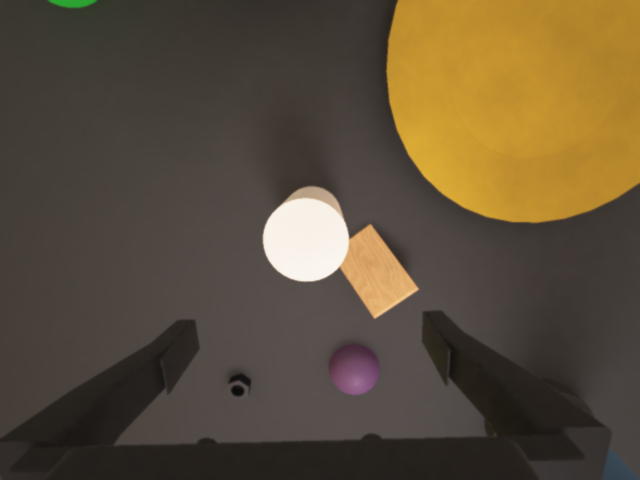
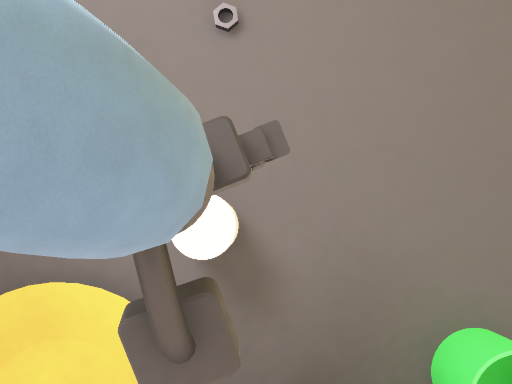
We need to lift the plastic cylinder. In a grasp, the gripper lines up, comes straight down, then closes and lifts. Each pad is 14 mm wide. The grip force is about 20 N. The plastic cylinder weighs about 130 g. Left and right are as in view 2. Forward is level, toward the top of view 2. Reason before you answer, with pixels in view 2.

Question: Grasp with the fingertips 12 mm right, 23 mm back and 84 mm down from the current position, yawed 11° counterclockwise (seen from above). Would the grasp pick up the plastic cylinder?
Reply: Open fingertips: (152, 259) and (258, 190)
Their height above the table: 48 mm
Way in: clear.
The fingers overlap it by 35 mm from their tips.
Width at the pads: 46 mm
Once gripped, the pads press on it head-on.
Weight: about 130 g
Center of mass: (206, 225), 1 mm horizontally from the middle of where it's gripped
The pads can hold that.
Answer: Yes.
